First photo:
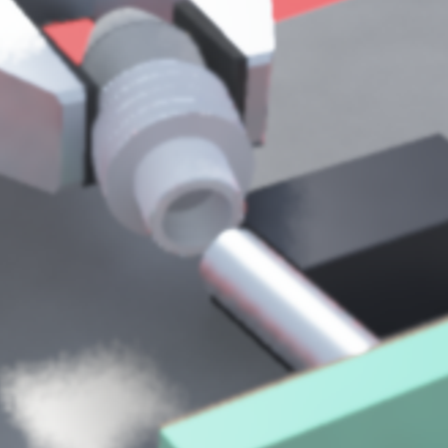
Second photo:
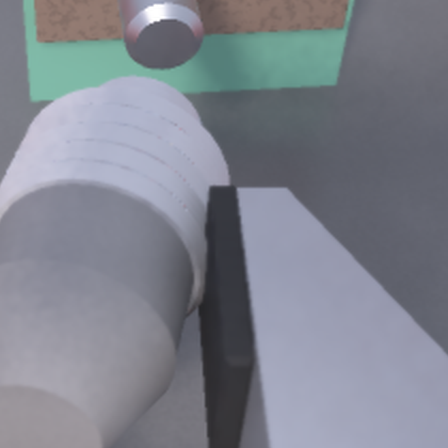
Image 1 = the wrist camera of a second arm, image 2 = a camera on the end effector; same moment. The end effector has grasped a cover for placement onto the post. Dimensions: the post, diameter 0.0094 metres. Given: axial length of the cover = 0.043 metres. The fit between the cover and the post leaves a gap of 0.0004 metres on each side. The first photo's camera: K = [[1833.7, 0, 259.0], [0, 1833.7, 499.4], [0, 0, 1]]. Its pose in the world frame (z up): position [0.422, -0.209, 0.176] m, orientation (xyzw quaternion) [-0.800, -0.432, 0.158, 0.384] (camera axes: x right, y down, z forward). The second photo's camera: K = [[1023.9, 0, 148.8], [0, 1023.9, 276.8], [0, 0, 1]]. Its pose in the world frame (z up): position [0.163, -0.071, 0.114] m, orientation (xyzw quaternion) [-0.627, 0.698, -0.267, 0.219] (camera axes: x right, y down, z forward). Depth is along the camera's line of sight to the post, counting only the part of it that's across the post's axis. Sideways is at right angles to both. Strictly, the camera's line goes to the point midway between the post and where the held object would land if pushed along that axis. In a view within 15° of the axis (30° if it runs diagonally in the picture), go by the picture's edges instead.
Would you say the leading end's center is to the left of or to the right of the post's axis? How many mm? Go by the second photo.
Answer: 4 mm left

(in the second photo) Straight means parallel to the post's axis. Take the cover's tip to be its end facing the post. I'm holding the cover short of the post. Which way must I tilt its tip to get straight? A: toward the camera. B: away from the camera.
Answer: A

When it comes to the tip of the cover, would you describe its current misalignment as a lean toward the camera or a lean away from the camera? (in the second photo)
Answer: Away

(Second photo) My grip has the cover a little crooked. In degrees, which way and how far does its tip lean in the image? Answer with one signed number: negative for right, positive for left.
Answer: -16.7°

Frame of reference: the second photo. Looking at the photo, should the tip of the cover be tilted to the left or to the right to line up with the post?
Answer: To the left.

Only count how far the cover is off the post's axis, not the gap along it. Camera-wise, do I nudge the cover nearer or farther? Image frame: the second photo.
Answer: nearer

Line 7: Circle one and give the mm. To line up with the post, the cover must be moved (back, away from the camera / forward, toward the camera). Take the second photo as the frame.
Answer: Forward, toward the camera, 1 mm
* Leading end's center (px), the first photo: (197, 217)
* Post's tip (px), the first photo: (223, 257)
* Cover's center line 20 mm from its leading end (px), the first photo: (161, 130)
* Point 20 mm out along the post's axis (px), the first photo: (142, 186)
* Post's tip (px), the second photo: (165, 43)
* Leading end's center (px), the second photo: (141, 129)
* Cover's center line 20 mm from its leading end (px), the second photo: (99, 246)
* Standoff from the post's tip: 12 mm
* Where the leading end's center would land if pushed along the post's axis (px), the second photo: (130, 59)
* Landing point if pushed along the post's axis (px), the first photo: (247, 261)

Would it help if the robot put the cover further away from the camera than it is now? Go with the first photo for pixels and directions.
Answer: No

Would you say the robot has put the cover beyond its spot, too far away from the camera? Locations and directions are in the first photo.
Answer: Yes
